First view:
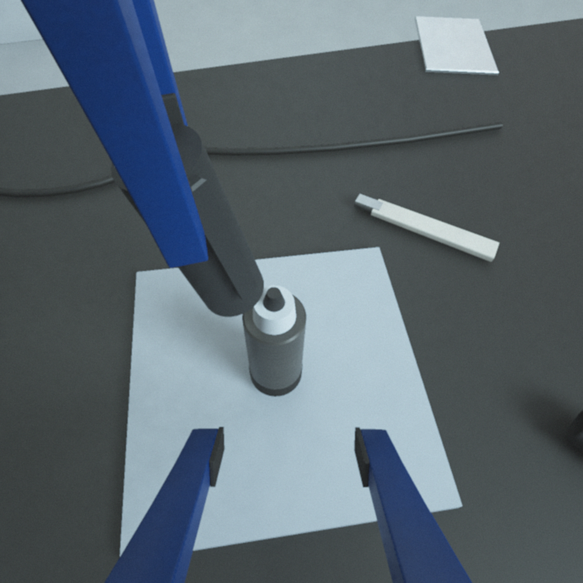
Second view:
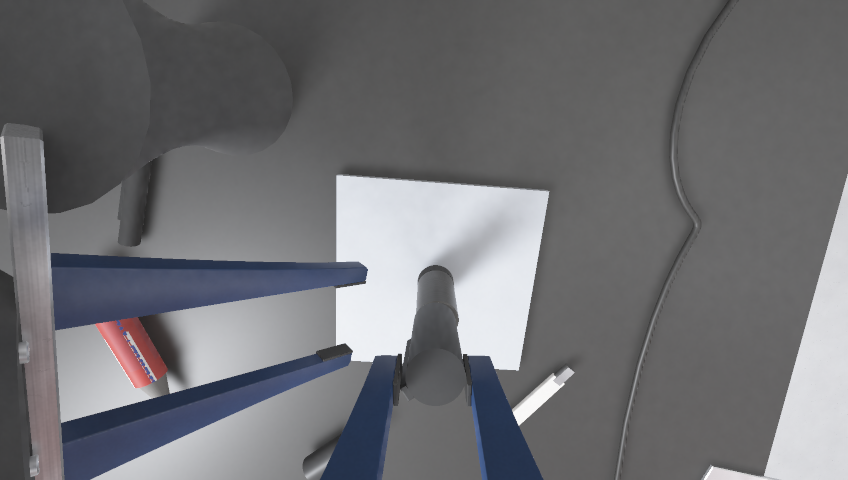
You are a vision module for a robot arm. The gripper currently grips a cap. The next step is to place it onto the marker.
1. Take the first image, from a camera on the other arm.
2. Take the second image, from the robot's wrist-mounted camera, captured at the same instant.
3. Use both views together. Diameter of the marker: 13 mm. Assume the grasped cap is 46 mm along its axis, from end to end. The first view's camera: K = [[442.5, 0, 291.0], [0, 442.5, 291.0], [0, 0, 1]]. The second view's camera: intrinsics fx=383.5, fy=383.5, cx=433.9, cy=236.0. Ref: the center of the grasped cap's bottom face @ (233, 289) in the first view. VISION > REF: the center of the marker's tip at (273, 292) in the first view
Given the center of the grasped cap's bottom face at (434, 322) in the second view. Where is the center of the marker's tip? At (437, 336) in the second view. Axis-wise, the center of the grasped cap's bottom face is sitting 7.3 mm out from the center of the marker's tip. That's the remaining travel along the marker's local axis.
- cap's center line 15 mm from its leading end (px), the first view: (214, 256)
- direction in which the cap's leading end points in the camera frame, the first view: [0.18, 0.49, 0.85]
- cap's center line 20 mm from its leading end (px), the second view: (435, 341)
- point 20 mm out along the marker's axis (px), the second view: (439, 366)
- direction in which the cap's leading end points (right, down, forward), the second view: [0.00, -0.10, 0.99]
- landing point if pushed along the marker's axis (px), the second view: (434, 313)
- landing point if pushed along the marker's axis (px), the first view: (236, 303)
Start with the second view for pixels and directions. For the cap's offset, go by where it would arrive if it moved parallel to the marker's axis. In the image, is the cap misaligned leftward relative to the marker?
Yes
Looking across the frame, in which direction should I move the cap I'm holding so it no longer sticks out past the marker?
To the right.
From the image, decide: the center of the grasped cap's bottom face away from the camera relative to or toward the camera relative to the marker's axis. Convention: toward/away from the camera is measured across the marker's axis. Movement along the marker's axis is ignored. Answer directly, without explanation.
toward
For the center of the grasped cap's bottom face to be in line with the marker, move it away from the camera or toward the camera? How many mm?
10.8 mm away
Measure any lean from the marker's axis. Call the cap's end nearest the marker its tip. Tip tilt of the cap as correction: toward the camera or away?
As correction, the tip should be tilted 12° toward the camera.
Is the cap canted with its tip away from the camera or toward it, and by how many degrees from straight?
Tip away from the camera, 12°
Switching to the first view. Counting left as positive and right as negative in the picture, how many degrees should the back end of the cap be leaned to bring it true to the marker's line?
-12°
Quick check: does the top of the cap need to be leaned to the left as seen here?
No.
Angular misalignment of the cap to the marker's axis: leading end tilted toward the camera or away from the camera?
away
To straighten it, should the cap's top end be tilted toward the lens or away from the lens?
Away from the lens, 2 degrees.
